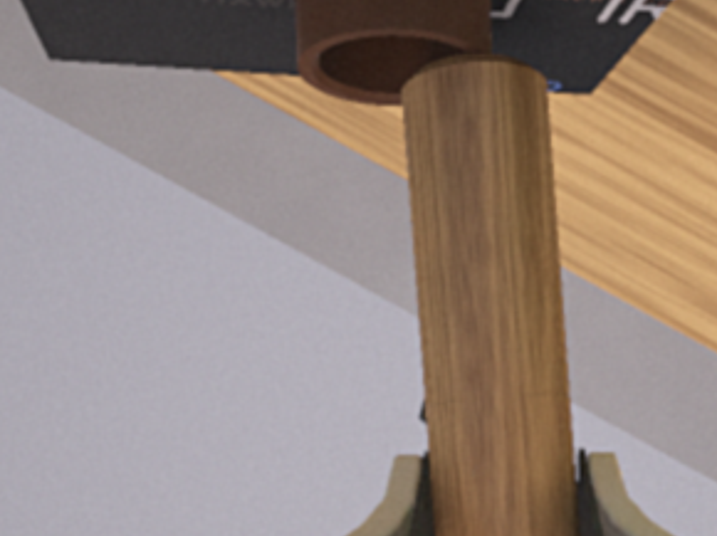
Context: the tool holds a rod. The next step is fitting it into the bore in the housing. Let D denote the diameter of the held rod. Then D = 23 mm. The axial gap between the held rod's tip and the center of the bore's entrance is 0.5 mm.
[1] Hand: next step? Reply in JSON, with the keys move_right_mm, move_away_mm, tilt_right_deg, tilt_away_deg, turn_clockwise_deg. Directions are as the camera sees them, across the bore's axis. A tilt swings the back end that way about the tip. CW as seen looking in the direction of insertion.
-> {"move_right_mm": -12.0, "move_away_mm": -1.9, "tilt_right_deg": -2, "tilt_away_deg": 0, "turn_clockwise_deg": 0}
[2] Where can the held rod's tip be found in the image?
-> (473, 79)
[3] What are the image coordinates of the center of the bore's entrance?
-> (396, 71)
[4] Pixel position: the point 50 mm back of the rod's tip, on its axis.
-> (497, 396)
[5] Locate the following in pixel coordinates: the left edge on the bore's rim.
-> (318, 72)
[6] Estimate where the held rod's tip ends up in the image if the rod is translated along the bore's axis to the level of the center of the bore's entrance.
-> (473, 75)
